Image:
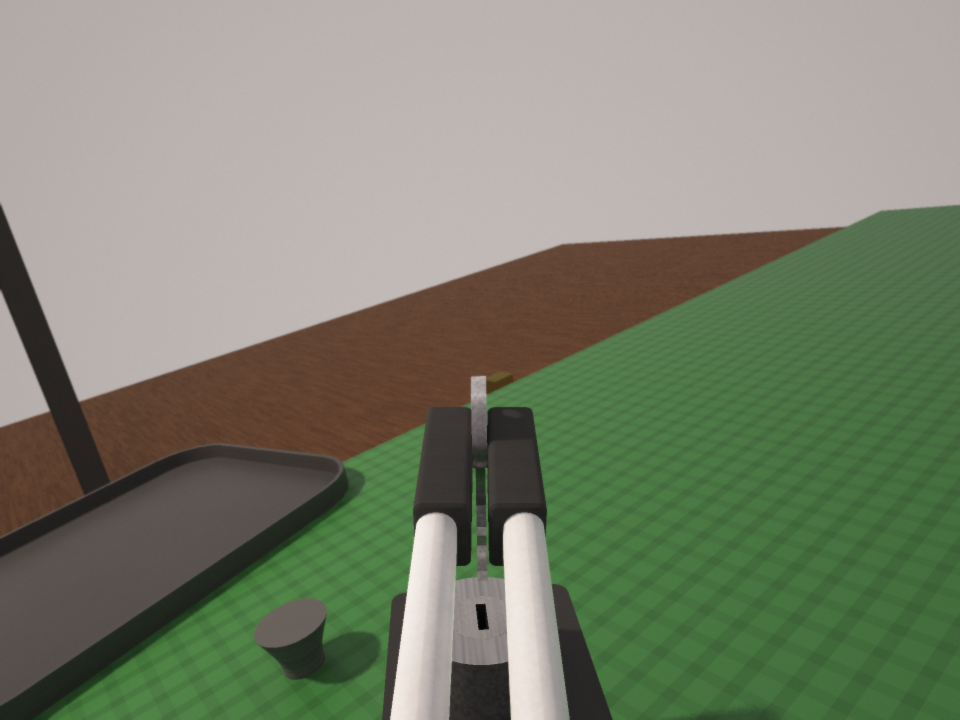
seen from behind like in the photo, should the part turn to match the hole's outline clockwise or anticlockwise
anticlockwise
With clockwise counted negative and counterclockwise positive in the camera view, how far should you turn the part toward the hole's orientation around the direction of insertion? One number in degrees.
+5°
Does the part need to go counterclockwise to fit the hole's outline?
Yes
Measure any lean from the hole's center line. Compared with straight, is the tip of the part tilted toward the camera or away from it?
The tip is tilted 14° toward the camera.
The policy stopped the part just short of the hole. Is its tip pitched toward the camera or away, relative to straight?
Its tip is pitched toward the camera.
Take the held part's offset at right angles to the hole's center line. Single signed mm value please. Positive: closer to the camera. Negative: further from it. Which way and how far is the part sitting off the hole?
4
